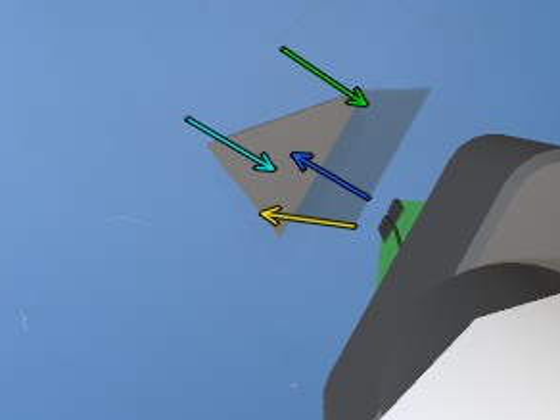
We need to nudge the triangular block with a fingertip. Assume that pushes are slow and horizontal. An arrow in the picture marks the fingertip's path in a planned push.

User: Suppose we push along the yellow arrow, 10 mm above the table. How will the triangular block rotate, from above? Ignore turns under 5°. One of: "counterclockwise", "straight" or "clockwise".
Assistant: clockwise
